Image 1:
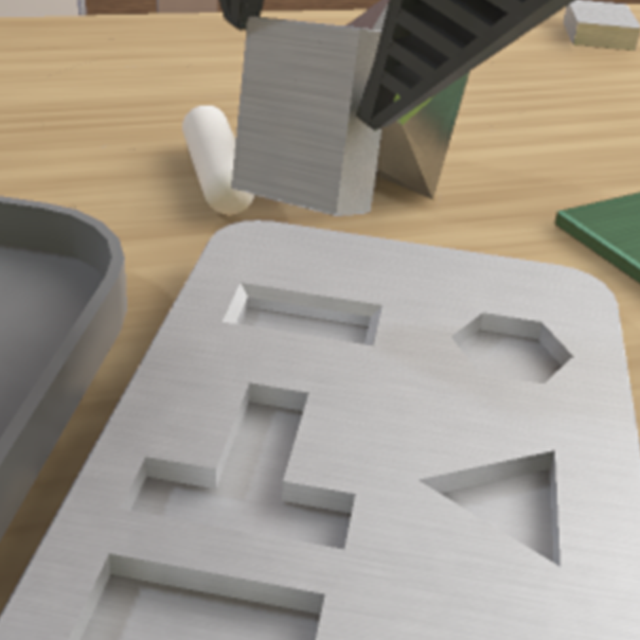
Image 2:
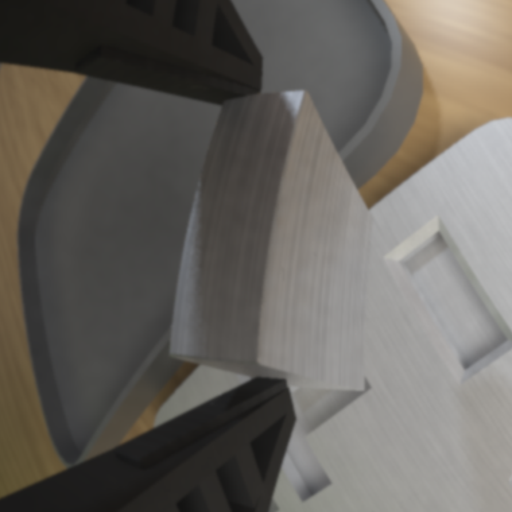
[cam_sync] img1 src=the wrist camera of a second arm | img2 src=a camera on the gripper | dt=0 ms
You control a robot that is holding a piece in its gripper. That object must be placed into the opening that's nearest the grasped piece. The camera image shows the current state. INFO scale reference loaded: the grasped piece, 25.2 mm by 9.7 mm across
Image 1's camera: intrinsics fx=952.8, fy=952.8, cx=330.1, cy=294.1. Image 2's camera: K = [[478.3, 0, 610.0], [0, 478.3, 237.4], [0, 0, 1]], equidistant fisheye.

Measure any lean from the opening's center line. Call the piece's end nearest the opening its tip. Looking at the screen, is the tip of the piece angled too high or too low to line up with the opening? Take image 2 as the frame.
Too low
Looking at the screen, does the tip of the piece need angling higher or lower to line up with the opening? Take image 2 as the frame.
Higher
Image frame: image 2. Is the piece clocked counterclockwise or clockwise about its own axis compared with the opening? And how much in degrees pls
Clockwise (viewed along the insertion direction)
clockwise, 32°
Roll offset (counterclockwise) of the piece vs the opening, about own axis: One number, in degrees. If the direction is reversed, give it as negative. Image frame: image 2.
-32
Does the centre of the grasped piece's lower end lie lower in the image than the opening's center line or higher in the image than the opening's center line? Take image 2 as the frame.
lower
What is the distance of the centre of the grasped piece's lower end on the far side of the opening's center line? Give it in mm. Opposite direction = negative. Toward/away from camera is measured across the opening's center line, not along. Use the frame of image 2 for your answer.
6.0
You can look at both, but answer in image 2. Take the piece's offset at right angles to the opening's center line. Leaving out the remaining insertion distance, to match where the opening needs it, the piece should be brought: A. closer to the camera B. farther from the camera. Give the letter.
A
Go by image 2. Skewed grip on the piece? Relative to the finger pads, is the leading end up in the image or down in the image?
down
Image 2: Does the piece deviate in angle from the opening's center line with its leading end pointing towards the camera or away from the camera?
away
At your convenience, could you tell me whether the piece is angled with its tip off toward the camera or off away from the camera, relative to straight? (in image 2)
Away
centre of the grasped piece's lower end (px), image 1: [298, 200]
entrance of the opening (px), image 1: [304, 313]
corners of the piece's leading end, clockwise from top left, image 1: [230, 188], [266, 186], [369, 213], [336, 216]
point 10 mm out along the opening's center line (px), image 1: [307, 271]
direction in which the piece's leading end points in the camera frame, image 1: [-0.12, 0.96, 0.25]
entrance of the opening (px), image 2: [446, 298]
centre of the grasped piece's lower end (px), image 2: [335, 300]
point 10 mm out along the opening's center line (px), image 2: [425, 295]
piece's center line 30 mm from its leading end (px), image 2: [236, 216]
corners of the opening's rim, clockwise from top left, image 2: [394, 259], [435, 228], [505, 340], [461, 371]
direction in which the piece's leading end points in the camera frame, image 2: [-0.22, 0.36, 0.91]
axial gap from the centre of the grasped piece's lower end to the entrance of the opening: 28.7 mm
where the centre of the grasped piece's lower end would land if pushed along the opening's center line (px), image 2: [418, 309]
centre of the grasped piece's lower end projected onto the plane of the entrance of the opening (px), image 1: [290, 329]
